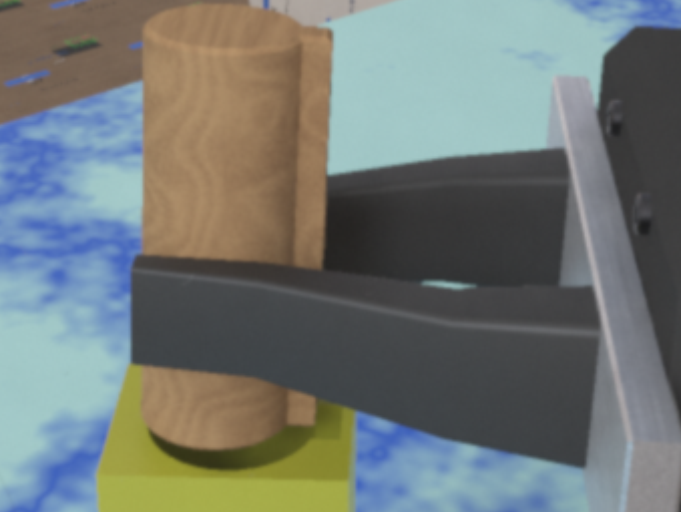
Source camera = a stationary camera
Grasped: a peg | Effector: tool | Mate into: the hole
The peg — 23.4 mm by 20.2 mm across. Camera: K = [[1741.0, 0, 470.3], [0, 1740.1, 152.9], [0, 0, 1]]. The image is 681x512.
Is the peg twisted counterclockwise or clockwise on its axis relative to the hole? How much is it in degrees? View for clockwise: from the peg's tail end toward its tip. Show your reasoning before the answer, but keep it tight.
Across its tip, its midline runs from [135, 410] to [298, 418]
Matched to the hole, that would run from [135, 410] to [298, 418]
So it's rolled about 0°
Answer: 0°

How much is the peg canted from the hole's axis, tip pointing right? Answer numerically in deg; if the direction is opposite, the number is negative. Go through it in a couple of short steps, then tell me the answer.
Tip at [216, 414]
50 mm back along its center line: [224, 63]
If it were straight, that would be at [207, 77]
The difference has a component of 17.7 px right
At about 8.14 px/mm, that's 17.7 / 8.14 = 2.2 mm
Its tail end leans asin(2.2 / 50) = 3° that way, so its tip points left
Answer: -3

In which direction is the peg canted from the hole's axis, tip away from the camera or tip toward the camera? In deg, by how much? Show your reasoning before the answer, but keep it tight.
If it were straight, the peg would be seen about 55° from end-on
It's seen about 60° from end-on
Its tail end leans 60 - 55 = 5° away from the camera, so its tip points toward the camera
Answer: 5° toward

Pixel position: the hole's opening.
[233, 419]

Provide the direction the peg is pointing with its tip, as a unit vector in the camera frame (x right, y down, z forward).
[-0.07, 0.93, 0.35]

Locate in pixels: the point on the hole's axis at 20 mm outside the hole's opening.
[230, 293]

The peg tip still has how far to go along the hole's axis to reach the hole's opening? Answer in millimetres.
1.1 mm

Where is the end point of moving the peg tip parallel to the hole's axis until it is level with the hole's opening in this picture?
[217, 421]

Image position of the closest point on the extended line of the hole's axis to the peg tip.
[233, 412]
